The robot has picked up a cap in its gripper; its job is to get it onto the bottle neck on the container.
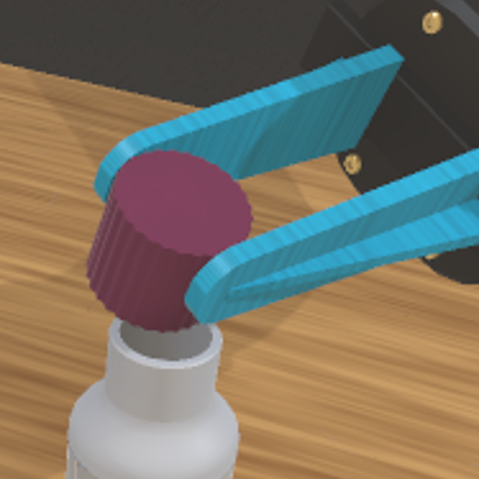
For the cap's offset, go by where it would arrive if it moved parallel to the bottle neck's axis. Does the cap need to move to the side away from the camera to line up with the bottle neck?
No
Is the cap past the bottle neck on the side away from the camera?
Yes
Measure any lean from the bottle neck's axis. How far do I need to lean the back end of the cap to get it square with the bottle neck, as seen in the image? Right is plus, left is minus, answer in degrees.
-12.4°
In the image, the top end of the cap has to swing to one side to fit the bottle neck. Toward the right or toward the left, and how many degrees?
Toward the left, 12.4°
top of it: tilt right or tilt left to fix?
left
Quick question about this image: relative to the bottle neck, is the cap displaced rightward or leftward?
It's displaced leftward.
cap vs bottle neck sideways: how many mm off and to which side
4.9 mm, left
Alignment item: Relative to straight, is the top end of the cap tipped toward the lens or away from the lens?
The top end is tipped 13.2° toward the lens.
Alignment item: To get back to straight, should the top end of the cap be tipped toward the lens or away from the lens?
The top end should be tipped 13.2° away from the lens.
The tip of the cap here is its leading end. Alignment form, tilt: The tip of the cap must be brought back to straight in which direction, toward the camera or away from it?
The tip must be brought back 13.2° toward the camera.
